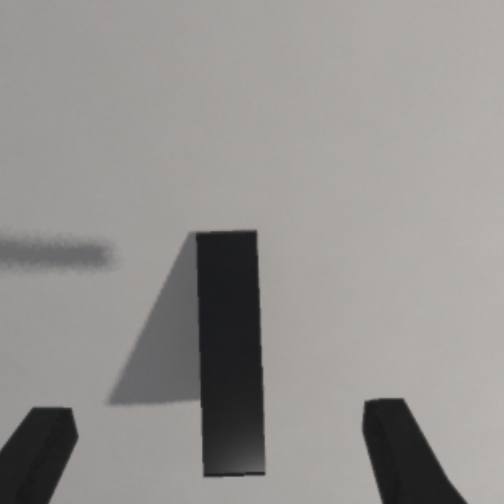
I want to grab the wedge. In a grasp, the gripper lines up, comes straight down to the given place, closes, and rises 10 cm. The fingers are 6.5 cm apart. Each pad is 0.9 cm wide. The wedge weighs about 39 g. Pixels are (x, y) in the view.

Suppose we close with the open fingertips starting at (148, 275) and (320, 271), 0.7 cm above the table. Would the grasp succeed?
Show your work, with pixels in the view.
Way in: clear.
The fingers overlap it by 0.7 cm from their tips.
Width at the pads: 2.2 cm
Once gripped, the pads press on it head-on.
Weight: about 39 g
Center of mass: (233, 365), 3.6 cm horizontally from the middle of where it's gripped
The pads can hold that.
Answer: Yes
